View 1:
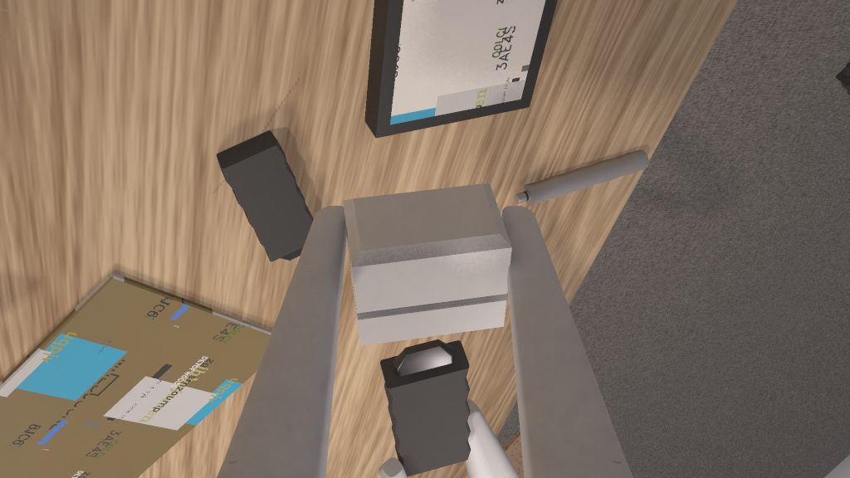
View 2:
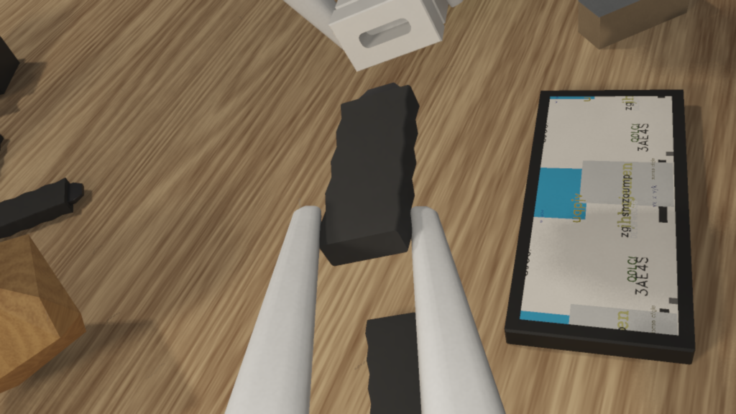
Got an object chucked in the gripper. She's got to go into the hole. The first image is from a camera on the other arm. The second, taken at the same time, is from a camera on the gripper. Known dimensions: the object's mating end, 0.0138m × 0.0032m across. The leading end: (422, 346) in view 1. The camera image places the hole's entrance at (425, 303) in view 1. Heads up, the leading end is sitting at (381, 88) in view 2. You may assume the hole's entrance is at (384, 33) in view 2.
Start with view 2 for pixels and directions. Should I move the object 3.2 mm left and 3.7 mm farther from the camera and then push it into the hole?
Not yet. That move goes the wrong way. Swing the object's back end 5° left, pivoting on its leading end. Twist it 5° counterclockwise, as seen from its back end. Shift the object 3.2 mm left and 3.7 mm closer to the camera. Then push it straight in.
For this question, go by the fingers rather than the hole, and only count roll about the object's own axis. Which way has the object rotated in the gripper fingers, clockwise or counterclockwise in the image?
Counterclockwise
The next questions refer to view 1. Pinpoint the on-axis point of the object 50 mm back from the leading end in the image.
(432, 448)
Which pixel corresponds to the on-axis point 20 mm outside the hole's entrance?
(426, 363)
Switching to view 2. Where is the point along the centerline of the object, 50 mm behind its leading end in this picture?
(365, 232)
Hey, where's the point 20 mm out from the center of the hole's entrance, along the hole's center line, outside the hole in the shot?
(373, 74)
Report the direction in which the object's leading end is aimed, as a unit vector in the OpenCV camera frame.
[0.08, -0.74, 0.67]
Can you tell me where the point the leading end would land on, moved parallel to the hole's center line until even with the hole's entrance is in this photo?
(392, 47)
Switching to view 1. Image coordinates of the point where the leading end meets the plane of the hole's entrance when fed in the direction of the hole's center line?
(422, 285)
